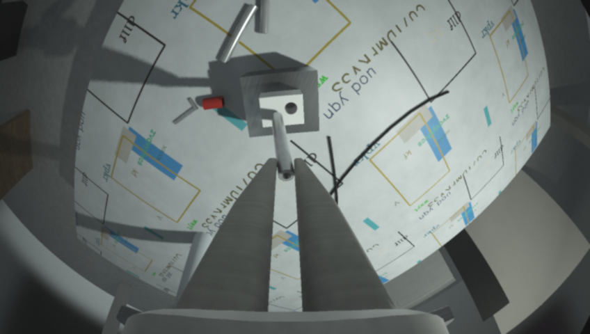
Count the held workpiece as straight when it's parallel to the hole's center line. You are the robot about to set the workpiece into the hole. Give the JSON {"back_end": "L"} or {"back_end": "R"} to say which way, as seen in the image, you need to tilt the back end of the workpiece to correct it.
{"back_end": "L"}

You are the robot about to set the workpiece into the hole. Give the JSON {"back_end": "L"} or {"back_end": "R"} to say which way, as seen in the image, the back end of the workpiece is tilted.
{"back_end": "R"}

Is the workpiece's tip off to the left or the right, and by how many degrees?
The left, 3.4°

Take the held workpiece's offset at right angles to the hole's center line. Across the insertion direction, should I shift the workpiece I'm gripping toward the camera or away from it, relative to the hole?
I should shift it toward the camera.

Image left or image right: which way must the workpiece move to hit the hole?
Image right

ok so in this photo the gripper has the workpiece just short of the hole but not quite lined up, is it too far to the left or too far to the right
too far to the left

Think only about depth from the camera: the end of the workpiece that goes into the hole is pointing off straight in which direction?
Toward the camera

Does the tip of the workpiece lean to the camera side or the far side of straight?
It leans to the camera side, by 11.4°.

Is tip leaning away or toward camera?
toward
